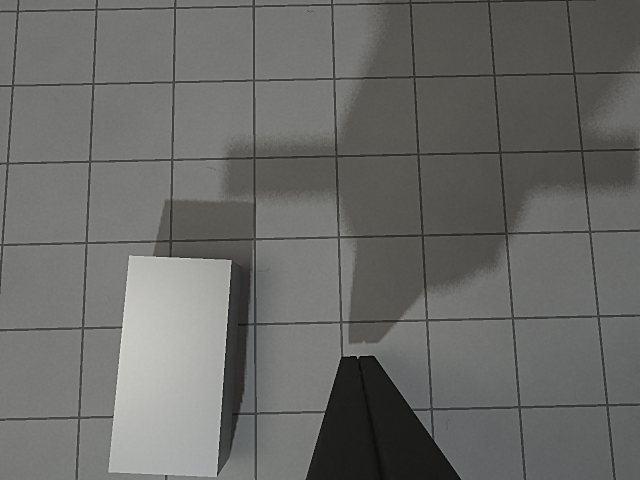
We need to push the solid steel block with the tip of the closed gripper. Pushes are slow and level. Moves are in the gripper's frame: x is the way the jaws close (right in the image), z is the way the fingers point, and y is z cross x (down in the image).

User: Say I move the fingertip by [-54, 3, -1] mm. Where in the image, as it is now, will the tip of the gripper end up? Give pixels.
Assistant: [159, 387]

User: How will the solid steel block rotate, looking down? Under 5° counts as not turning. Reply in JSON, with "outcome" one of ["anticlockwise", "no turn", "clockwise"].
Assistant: {"outcome": "clockwise"}
